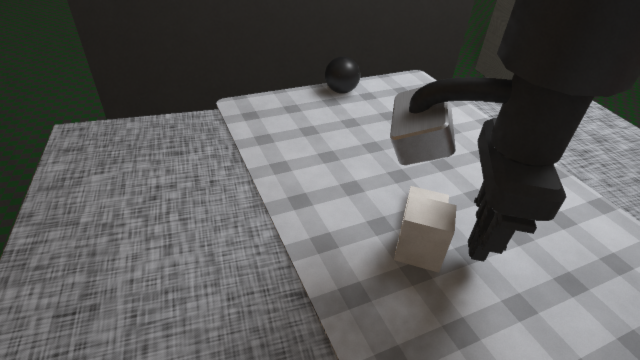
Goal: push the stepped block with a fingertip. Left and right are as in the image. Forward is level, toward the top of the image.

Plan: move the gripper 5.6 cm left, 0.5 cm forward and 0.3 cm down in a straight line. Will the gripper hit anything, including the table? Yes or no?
Yes
